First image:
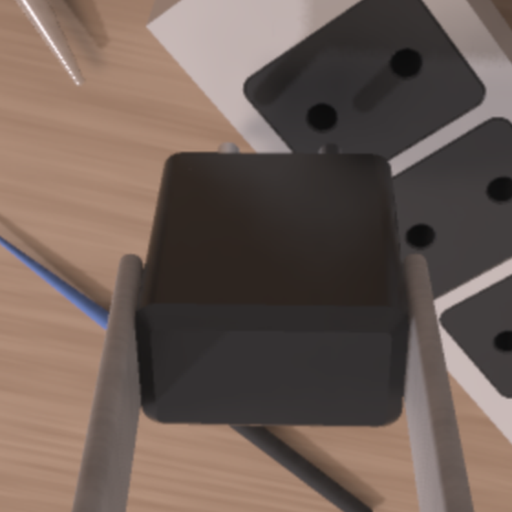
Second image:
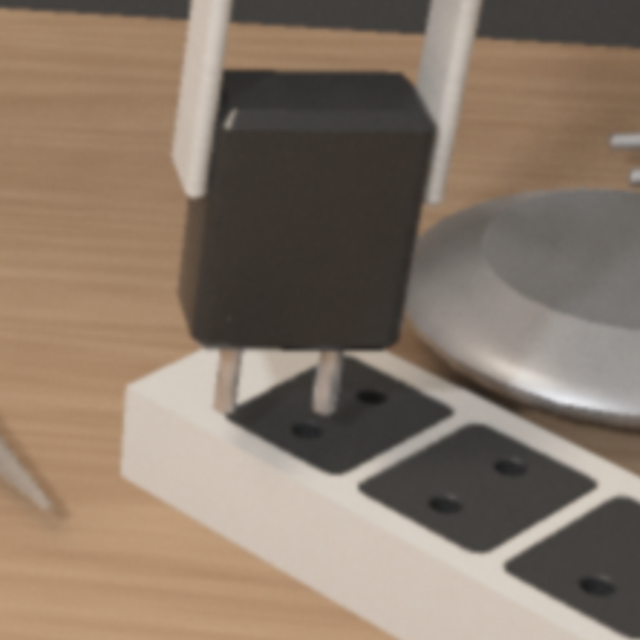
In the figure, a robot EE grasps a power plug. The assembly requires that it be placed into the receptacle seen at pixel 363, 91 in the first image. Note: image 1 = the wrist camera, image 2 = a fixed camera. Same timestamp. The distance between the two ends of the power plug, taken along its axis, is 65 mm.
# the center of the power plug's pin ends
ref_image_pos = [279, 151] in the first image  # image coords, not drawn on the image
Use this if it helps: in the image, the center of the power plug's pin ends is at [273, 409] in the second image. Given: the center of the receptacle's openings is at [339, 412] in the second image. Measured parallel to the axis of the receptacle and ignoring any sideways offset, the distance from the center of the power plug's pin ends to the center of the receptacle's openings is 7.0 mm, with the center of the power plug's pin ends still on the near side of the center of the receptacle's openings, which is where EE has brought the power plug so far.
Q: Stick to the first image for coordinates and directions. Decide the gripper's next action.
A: Tilt the power plug's back end 2° to the left, pivoting on its leading end. Turn it 38° anticlockwise, as seen from its back end. Shift the power plug 0.0150 m to the right and 0.0098 m toward the viewer. Then guide it straight in.
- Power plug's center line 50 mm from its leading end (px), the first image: [273, 313]
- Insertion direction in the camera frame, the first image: [0.06, -0.59, 0.80]
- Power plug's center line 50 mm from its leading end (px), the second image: [307, 170]
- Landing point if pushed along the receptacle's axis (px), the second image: [270, 440]
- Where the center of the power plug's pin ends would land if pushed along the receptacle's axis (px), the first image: [281, 133]

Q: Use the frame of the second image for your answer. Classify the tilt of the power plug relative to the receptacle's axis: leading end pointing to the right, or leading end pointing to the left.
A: Left
